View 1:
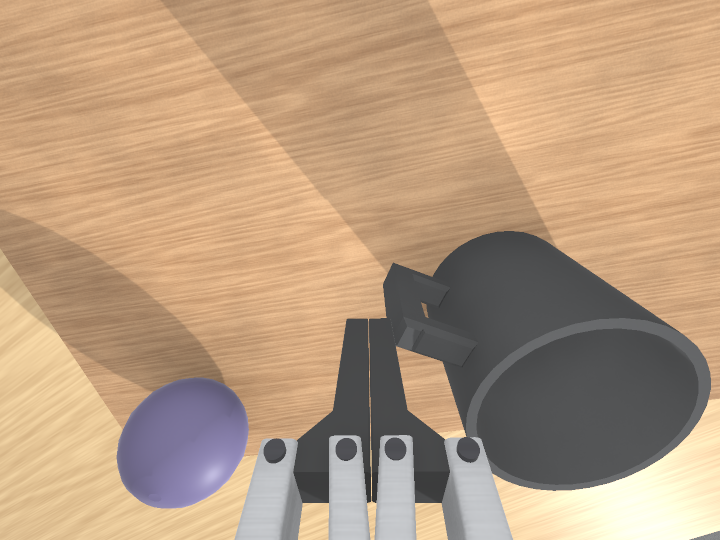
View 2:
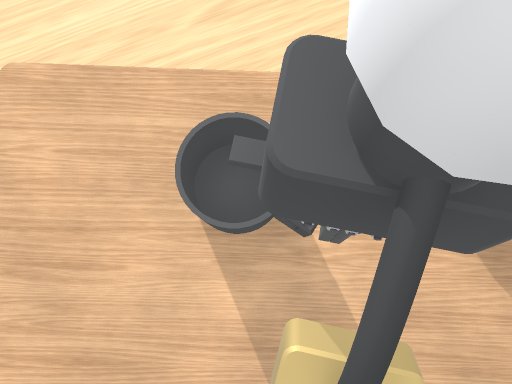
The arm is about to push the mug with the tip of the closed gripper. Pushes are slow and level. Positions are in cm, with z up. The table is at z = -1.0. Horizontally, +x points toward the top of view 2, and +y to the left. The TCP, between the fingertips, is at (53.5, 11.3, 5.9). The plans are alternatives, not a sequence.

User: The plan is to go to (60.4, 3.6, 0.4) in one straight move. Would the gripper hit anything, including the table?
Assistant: Yes.

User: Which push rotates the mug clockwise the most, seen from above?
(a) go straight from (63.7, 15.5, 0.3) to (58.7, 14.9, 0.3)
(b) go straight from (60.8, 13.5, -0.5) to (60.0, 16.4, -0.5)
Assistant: (a)

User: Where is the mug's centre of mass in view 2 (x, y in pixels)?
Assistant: (242, 184)

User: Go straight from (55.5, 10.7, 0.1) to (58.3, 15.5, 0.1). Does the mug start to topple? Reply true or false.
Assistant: false

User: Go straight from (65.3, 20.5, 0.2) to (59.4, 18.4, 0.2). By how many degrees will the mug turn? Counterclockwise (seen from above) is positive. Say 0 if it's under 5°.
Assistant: 0

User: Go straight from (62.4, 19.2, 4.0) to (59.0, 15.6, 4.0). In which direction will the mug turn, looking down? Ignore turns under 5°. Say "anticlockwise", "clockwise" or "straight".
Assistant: clockwise

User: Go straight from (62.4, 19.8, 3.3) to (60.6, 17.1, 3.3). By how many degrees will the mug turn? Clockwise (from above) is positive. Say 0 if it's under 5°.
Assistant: 19

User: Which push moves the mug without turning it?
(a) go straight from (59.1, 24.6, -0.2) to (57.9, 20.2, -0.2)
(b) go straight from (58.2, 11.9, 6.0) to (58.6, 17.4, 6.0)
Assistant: (a)

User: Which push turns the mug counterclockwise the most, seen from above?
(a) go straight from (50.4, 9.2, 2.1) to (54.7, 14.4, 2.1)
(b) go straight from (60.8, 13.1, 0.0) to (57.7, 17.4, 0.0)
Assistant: (b)

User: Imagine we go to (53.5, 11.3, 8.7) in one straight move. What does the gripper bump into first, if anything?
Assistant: Nothing

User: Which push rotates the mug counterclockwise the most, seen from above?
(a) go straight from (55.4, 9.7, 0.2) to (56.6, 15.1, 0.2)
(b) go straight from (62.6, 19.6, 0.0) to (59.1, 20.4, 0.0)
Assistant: (b)
